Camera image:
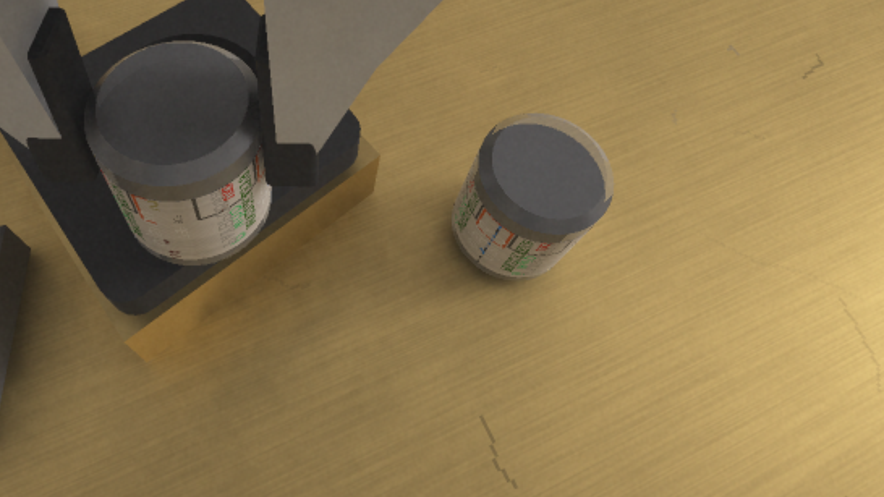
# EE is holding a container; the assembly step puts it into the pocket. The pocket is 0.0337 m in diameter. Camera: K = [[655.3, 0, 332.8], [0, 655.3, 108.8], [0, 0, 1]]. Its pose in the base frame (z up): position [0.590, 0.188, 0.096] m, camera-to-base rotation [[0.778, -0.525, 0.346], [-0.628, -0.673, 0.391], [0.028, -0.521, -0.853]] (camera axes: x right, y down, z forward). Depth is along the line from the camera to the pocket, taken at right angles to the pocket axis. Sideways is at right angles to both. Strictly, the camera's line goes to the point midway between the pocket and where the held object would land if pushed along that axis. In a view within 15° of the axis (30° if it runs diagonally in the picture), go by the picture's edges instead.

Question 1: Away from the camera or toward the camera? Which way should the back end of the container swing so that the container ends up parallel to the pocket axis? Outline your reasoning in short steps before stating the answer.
If it were straight, the container would be seen about 25° from end-on
It's seen about 28° from end-on
Its back end leans 28 - 25 = 3° away from the camera, so its bottom points toward the camera
So: Toward

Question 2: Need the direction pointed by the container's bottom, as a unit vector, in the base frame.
[-0.05, -0.04, -1.00]

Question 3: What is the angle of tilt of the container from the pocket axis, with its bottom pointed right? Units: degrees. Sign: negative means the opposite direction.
-2

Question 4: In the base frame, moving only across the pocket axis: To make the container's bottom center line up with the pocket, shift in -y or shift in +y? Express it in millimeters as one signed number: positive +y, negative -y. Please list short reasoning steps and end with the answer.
Move right ≈ 3.0 mm, along [0.96, -0.29, 0.00]
Move away from the camera ≈ 21.9 mm, along [0.29, 0.96, 0.00]
y: 3.0 × -0.29 + 21.9 × 0.96 = 20.2 mm
So: 20.2

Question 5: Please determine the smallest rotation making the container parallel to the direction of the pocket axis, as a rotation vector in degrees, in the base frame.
[2, -3, 0]

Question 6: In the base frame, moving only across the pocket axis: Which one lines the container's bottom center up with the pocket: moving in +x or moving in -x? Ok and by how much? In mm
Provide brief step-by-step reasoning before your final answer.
Move right ≈ 3.0 mm, along [0.96, -0.29, 0.00]
Move away from the camera ≈ 21.9 mm, along [0.29, 0.96, 0.00]
x: 3.0 × 0.96 + 21.9 × 0.29 = 9.2 mm
So: +x, 9.2 mm

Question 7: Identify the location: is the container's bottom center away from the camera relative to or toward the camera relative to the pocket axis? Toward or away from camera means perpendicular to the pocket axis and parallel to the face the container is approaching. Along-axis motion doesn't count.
Toward

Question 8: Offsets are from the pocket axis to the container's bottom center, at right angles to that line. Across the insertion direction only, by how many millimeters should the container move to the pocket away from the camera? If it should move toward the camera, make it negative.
+21.9 mm
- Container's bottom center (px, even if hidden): (201, 202)
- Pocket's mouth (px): (185, 103)
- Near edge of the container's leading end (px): (217, 254)
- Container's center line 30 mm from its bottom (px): (173, 102)
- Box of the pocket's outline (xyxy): [96, 33, 273, 182]
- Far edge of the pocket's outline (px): (163, 38)
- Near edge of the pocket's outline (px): (210, 176)
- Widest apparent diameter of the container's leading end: 120 px
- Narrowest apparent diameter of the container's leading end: 103 px
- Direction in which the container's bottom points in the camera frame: [-0.04, 0.57, 0.82]
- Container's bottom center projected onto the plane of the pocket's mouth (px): (202, 206)
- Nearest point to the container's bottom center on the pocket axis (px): (184, 98)
